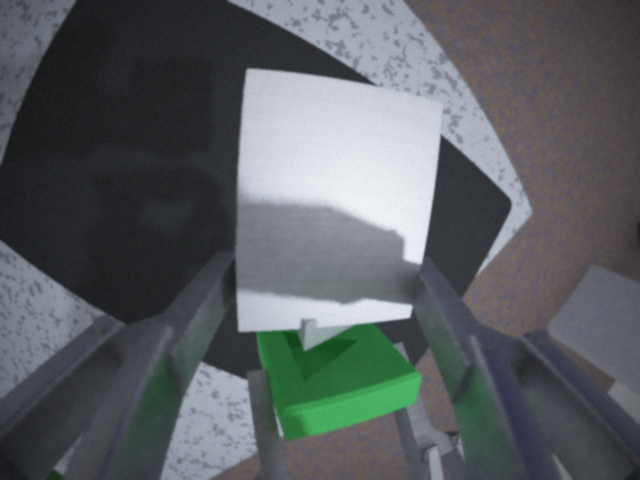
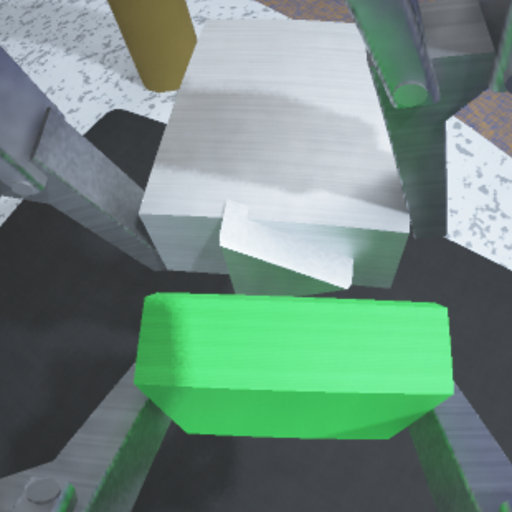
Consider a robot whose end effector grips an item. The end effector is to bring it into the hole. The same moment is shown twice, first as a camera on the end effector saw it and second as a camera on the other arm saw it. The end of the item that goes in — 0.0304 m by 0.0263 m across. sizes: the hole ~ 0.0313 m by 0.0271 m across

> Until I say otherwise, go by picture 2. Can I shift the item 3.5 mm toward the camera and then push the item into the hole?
No. That move goes the wrong way. Swing the item's rear end 5 deg left, pivoting on its leading end. Turn it 3 deg counterclockwise, as seen from its rear end. Shift the item 3.5 mm away from the camera. Then push it straight in.

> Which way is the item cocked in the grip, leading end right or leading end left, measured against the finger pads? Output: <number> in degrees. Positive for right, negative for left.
-3

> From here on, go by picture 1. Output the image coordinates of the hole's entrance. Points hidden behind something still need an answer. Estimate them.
x=315, y=348

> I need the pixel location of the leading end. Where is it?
x=318, y=324

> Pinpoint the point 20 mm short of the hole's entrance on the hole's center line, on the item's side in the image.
x=315, y=302

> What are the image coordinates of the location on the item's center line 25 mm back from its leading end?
x=324, y=256

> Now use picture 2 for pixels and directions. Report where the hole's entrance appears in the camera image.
x=267, y=346

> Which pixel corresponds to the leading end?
x=269, y=282

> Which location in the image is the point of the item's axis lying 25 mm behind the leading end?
x=282, y=188

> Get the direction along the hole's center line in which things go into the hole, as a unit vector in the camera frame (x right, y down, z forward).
[-0.02, 0.94, -0.35]

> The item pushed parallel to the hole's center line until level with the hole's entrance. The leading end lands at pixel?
x=266, y=340

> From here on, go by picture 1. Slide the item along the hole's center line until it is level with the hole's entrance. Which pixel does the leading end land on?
x=318, y=353

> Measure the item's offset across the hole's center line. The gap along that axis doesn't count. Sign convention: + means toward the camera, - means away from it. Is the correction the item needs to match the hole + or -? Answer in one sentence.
The correction is -.
